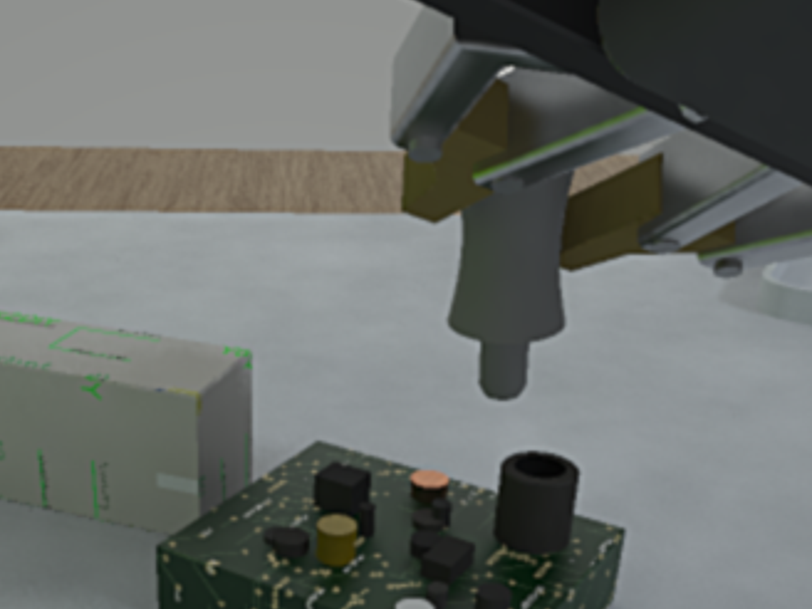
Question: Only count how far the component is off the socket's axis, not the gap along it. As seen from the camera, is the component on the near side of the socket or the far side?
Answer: near

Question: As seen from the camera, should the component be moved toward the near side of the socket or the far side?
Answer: far

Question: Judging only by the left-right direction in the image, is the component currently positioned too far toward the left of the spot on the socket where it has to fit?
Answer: Yes

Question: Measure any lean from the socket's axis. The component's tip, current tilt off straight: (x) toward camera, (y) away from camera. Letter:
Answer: y

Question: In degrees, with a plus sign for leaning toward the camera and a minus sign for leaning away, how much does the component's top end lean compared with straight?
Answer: +3.2°

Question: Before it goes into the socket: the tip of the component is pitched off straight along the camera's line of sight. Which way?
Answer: Away from the lens

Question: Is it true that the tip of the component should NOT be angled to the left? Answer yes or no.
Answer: no

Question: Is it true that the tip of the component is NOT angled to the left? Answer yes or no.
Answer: yes

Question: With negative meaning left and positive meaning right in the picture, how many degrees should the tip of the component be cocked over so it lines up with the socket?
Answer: -2.7°
